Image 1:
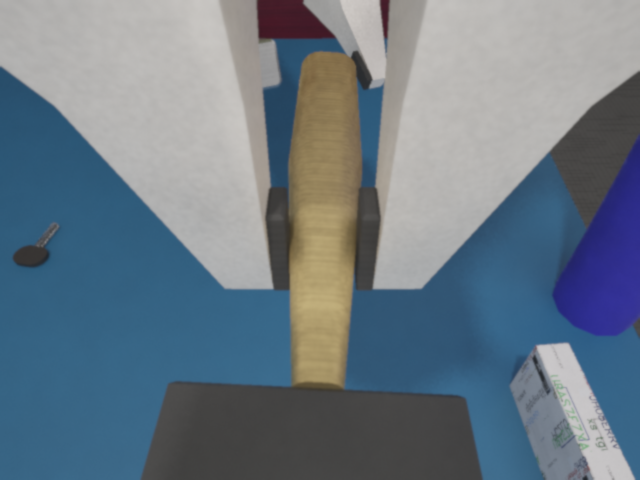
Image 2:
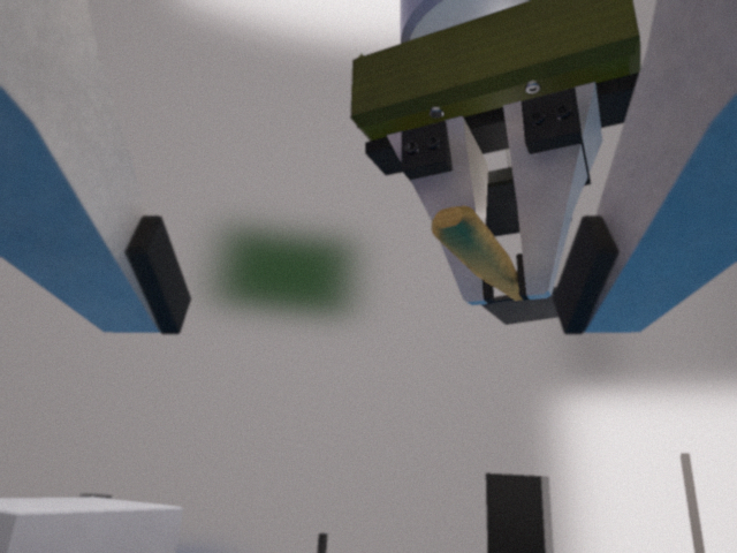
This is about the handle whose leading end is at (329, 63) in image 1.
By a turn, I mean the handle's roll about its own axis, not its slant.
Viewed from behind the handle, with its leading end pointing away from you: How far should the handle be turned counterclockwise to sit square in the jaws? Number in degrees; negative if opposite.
3
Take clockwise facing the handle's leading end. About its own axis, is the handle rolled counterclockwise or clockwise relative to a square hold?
Counterclockwise
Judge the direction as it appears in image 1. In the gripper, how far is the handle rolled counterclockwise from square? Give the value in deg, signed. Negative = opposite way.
-3
